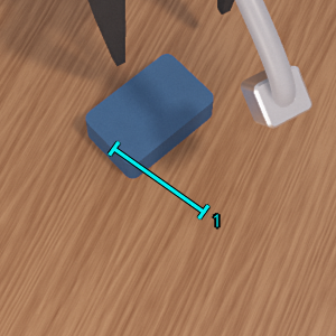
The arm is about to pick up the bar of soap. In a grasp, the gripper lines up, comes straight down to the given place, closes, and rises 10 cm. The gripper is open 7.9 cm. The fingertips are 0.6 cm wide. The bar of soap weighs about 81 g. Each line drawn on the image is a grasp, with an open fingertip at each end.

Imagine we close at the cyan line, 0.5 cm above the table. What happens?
A finger hits the bar of soap on the way in.
